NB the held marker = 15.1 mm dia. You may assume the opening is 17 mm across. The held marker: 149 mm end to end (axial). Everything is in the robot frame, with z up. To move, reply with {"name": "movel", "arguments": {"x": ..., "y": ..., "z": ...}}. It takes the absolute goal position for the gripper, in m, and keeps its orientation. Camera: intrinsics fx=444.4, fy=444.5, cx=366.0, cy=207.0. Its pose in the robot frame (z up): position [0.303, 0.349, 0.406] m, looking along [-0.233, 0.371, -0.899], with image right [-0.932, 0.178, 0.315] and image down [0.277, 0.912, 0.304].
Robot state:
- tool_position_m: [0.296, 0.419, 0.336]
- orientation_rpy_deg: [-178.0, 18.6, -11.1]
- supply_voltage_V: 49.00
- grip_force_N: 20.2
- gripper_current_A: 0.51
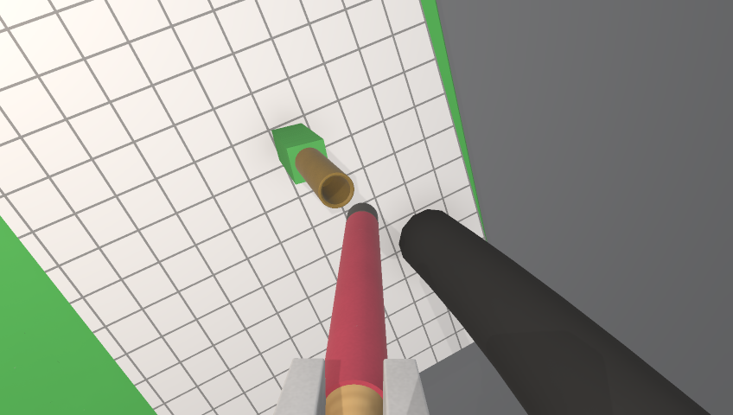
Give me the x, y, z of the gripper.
[0.296, 0.419, 0.336]
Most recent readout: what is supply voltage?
49.00 V
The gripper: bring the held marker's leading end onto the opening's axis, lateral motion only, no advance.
{"name": "movel", "arguments": {"x": 0.297, "y": 0.418, "z": 0.336}}
